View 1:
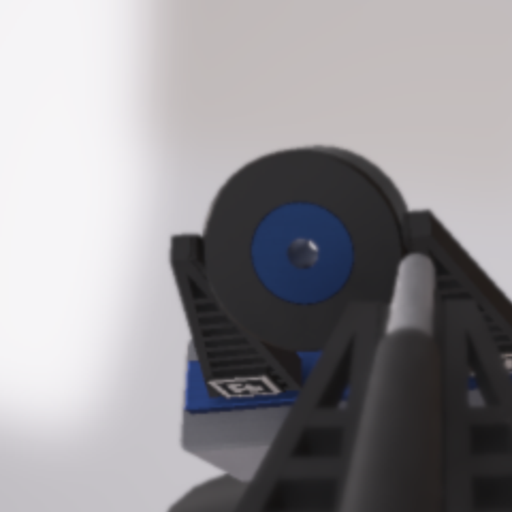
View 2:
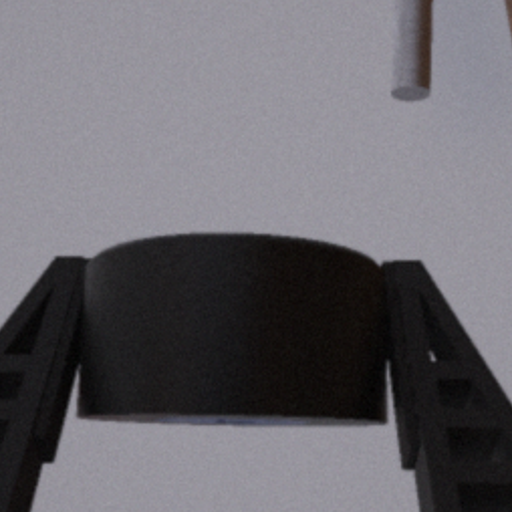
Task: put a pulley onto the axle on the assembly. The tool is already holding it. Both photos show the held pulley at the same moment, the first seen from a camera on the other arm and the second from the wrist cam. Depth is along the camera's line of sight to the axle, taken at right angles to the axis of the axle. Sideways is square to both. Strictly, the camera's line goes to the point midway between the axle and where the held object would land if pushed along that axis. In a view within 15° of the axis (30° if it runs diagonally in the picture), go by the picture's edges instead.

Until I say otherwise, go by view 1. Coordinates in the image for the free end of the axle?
(416, 270)
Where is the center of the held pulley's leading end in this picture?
(302, 254)
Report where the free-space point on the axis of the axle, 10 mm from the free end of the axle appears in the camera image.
(418, 257)
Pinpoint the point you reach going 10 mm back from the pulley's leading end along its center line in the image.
(313, 245)
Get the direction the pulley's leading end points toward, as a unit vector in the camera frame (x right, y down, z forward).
[-0.04, 0.22, -0.98]
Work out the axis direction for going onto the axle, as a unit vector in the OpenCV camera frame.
[0.01, 0.26, -0.97]
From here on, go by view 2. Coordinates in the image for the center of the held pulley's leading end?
(236, 270)
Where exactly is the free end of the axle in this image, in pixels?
(410, 93)
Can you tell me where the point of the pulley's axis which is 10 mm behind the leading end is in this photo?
(234, 347)
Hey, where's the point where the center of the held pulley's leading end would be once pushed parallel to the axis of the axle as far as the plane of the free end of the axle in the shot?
(249, 84)
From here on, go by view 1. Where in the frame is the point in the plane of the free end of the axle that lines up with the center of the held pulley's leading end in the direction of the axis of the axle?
(276, 288)
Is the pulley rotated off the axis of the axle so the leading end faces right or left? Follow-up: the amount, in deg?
4 degrees left
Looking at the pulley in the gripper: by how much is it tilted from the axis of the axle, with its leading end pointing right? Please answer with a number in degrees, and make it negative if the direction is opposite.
-4
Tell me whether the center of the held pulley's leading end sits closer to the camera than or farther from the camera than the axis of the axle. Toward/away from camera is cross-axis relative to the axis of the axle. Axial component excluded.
Farther
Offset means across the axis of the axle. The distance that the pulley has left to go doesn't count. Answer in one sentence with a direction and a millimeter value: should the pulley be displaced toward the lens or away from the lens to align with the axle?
It should be displaced 11.7 mm toward the lens.
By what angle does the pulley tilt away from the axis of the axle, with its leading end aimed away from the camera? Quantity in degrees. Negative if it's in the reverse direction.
-1
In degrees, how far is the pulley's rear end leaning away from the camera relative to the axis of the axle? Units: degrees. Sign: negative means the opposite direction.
1
